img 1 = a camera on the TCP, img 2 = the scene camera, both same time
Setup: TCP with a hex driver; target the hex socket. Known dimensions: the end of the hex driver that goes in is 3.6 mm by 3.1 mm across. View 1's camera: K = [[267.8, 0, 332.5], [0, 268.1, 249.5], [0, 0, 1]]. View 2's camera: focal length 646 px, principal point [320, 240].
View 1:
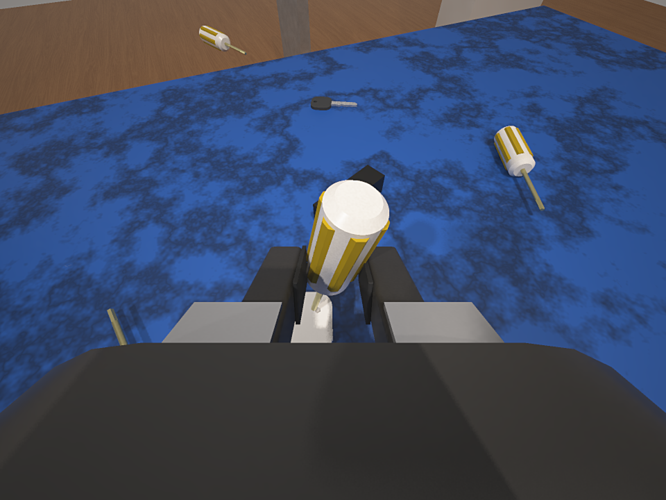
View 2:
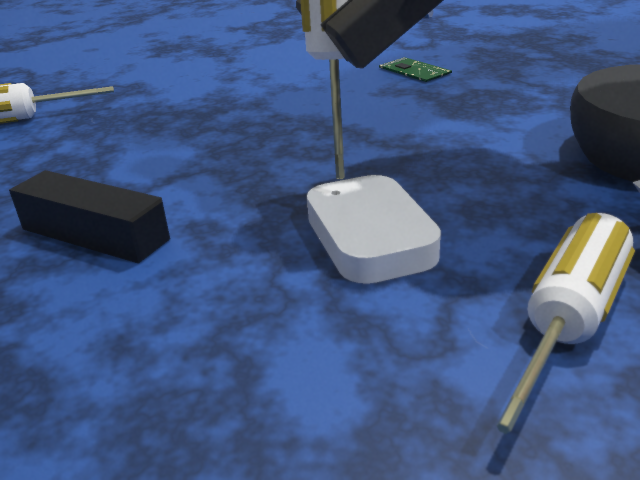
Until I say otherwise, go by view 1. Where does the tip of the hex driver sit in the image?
[313, 308]
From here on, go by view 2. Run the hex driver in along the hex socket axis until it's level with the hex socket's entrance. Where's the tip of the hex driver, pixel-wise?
[341, 194]
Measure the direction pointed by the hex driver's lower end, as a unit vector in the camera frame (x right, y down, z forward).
[0.06, 0.93, 0.36]
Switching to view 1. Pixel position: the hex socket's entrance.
[317, 309]
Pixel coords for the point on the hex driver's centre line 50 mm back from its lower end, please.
[328, 273]
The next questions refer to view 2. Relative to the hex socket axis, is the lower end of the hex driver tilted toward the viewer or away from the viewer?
Toward
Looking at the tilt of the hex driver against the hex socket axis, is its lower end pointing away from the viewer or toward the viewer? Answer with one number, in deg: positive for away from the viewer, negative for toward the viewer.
-11
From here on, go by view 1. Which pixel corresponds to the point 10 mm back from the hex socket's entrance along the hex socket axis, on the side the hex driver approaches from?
[316, 303]
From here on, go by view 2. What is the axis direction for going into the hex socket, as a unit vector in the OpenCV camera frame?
[0.05, 0.84, 0.53]
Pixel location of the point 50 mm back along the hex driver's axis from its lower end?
[333, 47]
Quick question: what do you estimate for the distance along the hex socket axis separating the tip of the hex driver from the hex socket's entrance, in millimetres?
7.2 mm
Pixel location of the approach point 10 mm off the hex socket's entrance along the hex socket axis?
[334, 170]
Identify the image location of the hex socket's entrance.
[335, 192]
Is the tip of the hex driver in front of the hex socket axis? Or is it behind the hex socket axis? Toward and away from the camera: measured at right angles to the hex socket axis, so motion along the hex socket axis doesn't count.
In front
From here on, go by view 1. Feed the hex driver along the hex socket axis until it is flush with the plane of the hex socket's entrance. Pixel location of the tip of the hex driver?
[314, 312]
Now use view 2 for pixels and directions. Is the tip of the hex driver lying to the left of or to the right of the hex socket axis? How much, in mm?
Right, 2.1 mm
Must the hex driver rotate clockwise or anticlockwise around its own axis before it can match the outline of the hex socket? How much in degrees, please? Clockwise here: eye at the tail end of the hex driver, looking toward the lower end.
Can't tell exactly from this view: somewhere between 25° clockwise and 17° anticlockwise. I'd look again from closer, or from another side.
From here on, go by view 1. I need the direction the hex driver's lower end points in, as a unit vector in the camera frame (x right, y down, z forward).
[-0.19, 0.49, 0.85]
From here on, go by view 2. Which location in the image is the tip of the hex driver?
[340, 178]
